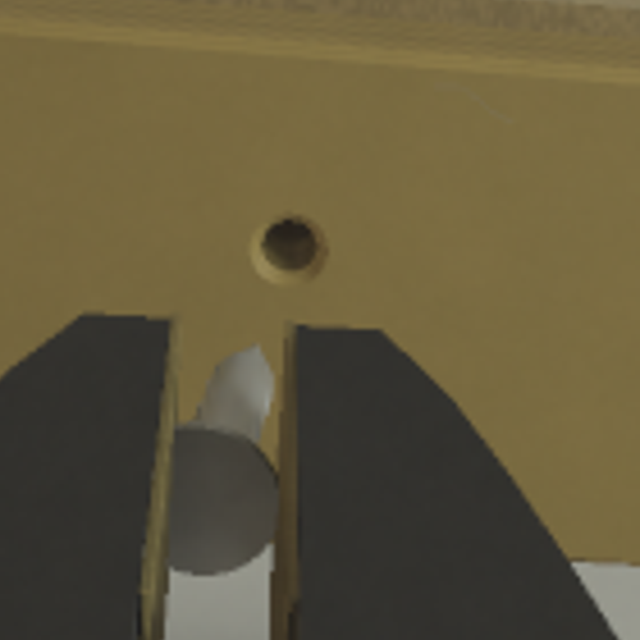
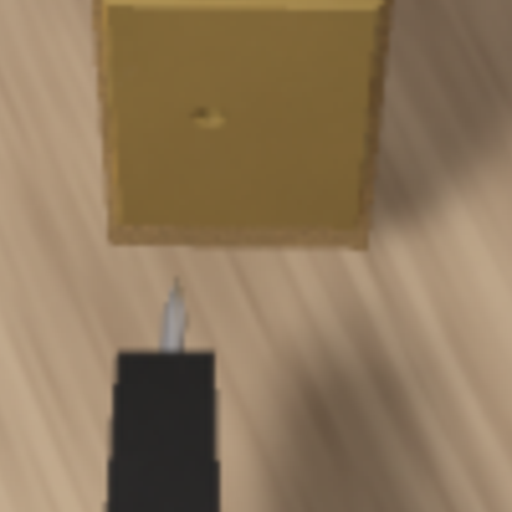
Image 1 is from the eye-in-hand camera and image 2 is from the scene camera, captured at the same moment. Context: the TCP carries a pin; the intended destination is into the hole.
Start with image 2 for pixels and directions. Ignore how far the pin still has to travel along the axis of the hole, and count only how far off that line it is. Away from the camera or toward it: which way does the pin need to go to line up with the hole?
toward
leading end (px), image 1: (255, 349)
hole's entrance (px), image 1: (289, 250)
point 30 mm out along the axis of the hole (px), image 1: (277, 392)
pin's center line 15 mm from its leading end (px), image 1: (226, 429)
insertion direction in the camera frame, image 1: [-0.05, -0.44, 0.90]
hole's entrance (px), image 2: (208, 117)
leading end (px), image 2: (177, 280)
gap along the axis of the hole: 34 mm
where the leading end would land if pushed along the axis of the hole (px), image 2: (181, 121)
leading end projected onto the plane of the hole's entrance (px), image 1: (272, 195)
